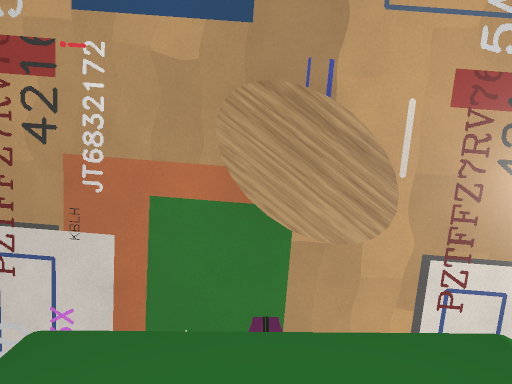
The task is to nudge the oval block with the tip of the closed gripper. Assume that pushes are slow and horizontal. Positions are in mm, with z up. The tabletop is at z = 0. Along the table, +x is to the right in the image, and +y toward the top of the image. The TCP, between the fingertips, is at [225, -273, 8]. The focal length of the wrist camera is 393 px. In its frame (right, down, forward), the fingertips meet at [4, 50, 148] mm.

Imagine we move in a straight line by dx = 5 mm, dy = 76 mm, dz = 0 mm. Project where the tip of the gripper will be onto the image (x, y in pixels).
[279, 120]

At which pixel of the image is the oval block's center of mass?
[305, 163]

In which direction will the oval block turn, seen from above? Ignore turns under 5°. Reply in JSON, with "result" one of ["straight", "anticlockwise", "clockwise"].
{"result": "clockwise"}
